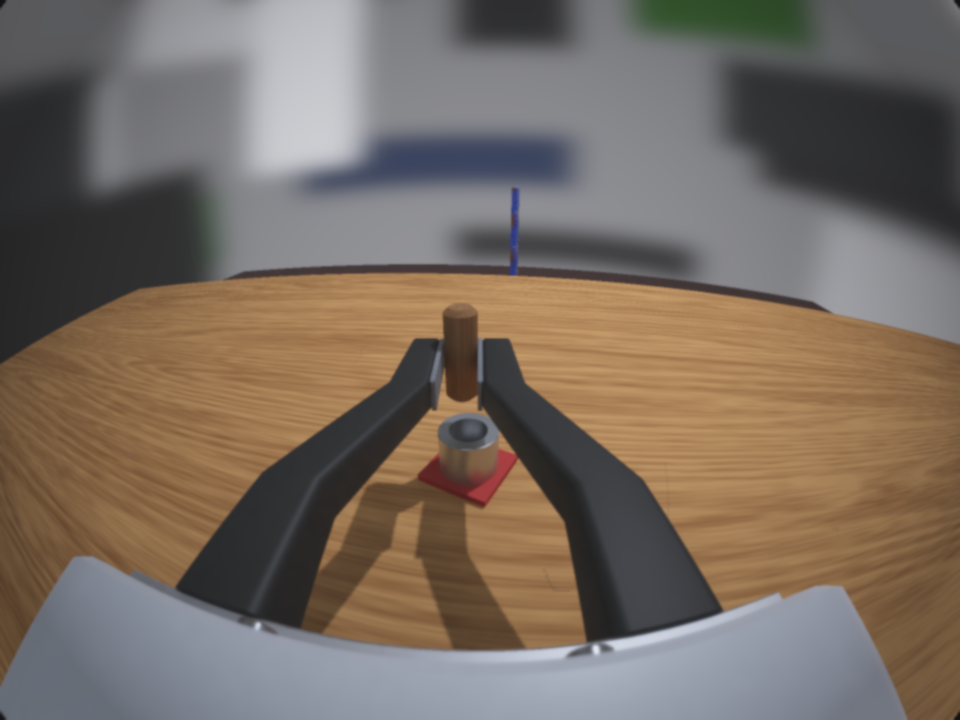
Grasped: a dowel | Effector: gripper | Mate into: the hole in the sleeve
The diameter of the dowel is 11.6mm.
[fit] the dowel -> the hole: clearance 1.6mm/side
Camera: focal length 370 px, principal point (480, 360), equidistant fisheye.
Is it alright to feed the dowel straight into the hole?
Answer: Not yet. Shift the dowel 2.0 mm right and 3.6 mm toward the camera. Then push it straight in.
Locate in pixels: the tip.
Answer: (462, 396)
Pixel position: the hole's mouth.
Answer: (468, 429)
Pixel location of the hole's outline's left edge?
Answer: (448, 430)
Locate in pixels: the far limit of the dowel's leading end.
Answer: (462, 391)
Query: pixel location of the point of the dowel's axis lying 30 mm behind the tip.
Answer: (460, 318)
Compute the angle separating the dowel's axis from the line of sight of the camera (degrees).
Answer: 58°
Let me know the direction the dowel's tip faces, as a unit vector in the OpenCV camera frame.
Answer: [0.00, 0.90, 0.44]
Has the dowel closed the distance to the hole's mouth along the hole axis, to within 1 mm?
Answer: No
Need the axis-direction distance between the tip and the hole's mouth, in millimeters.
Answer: 12.3 mm
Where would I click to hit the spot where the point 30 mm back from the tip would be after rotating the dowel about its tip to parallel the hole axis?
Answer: (460, 318)
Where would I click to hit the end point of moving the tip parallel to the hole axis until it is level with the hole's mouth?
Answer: (463, 424)
